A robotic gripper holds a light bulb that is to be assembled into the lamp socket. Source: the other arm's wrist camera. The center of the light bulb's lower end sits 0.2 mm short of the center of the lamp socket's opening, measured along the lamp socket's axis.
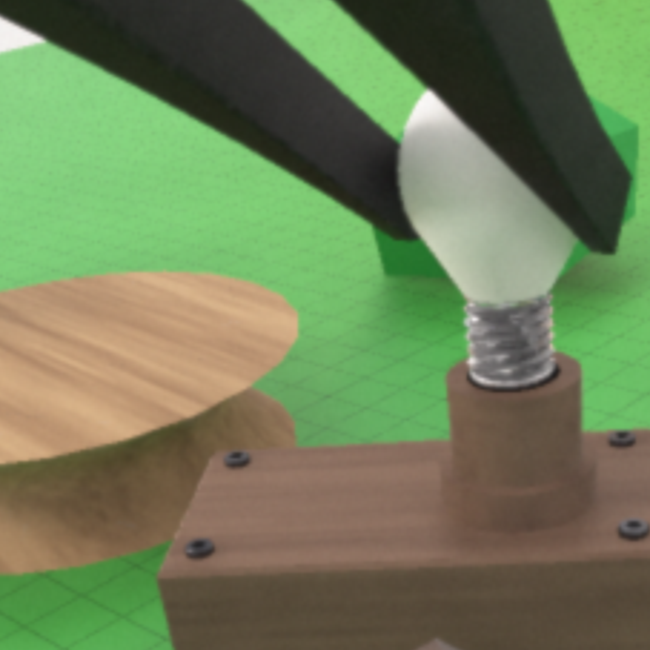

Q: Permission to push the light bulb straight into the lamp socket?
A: Yes. It's lined up and straight, so push it straight in.

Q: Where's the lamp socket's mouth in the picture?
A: (513, 373)

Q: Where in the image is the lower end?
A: (511, 372)

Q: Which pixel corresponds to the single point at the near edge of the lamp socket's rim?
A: (514, 392)

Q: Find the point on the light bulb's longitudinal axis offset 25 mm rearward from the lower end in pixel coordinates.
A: (502, 186)

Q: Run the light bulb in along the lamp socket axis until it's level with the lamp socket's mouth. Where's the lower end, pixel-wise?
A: (511, 373)

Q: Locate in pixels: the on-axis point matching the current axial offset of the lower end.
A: (513, 371)

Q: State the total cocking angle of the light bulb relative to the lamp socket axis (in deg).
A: 0.3°
